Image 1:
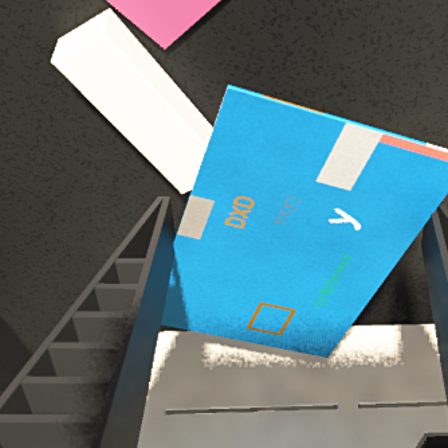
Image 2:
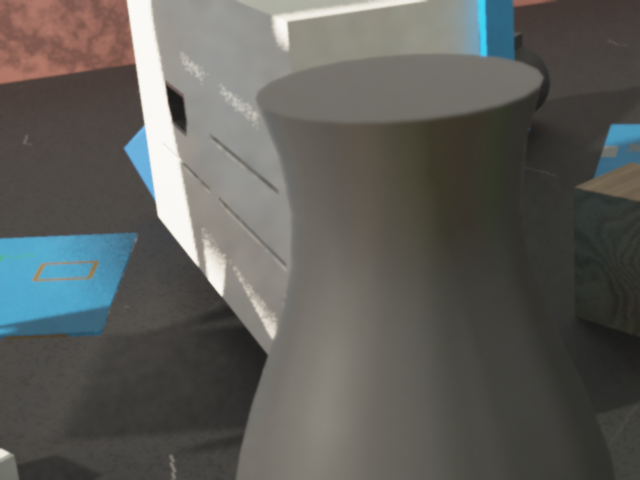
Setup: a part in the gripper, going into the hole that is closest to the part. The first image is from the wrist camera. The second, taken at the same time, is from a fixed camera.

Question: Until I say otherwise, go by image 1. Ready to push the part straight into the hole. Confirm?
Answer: Not yet. Swing the part's tail end 20 degrees to the left and 5 degrees further from the camera, pivoting on its tip. Twist it 2 degrees anticlockwise, as seen from its tail end. Move the part 1.0 mm to the right and 5.1 mm nearer to the camera. Then push it straight in.
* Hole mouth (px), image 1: (251, 409)
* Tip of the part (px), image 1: (240, 339)
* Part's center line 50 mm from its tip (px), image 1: (297, 232)
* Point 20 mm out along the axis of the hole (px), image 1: (247, 375)
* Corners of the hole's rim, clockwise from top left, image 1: (169, 409), (334, 404), (334, 408), (168, 413)
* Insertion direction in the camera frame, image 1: [0.00, 0.67, 0.74]
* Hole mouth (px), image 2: (248, 229)
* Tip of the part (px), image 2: (121, 279)
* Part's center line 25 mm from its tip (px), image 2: (11, 283)
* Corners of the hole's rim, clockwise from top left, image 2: (217, 197), (283, 262), (284, 268), (218, 201)
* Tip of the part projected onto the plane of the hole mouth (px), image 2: (252, 251)
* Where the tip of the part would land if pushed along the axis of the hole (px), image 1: (247, 395)
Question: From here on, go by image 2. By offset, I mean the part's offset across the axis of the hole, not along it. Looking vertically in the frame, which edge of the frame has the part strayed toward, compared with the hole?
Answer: The bottom edge
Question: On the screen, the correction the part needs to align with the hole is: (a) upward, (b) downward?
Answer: (a) upward
